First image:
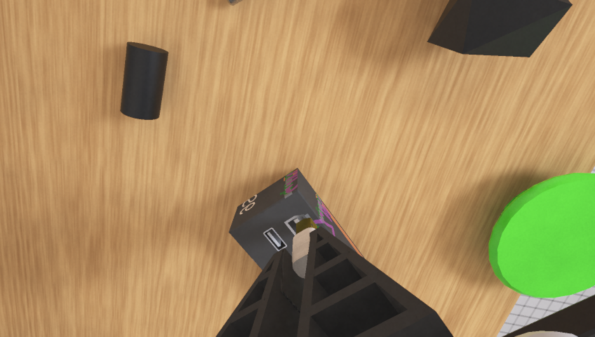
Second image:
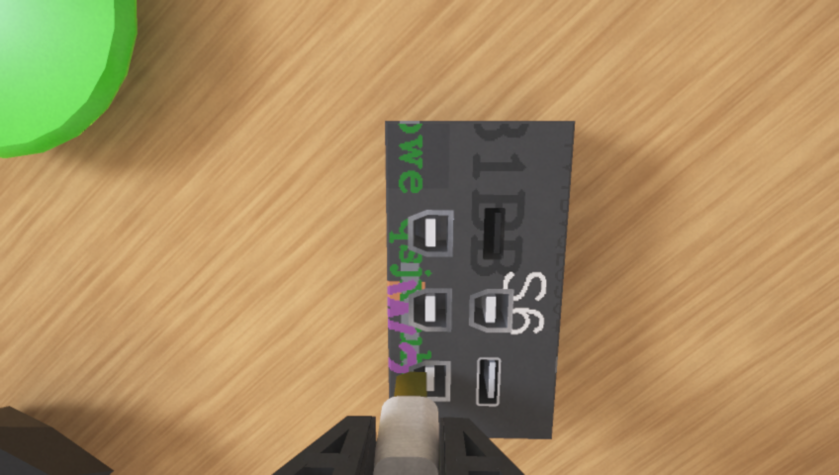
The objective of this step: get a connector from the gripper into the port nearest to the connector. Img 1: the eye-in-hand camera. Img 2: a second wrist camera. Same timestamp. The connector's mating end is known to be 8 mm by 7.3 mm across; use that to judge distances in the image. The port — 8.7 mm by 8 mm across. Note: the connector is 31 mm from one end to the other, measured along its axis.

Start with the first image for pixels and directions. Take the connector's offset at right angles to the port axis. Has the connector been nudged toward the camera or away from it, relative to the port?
Toward it

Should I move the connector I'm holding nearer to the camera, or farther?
I should move it farther.
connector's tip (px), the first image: (307, 225)
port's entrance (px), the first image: (299, 225)
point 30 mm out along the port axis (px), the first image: (299, 263)
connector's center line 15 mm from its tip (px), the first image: (307, 242)
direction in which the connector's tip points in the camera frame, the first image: [0.02, -0.36, 0.93]
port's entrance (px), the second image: (429, 381)
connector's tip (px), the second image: (411, 386)
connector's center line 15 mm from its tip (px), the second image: (409, 424)
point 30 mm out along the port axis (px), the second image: (428, 463)
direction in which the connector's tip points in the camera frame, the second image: [0.02, -0.24, 0.97]
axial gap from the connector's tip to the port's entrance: 3.5 mm
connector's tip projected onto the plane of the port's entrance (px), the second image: (412, 378)
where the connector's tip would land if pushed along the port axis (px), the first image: (307, 221)
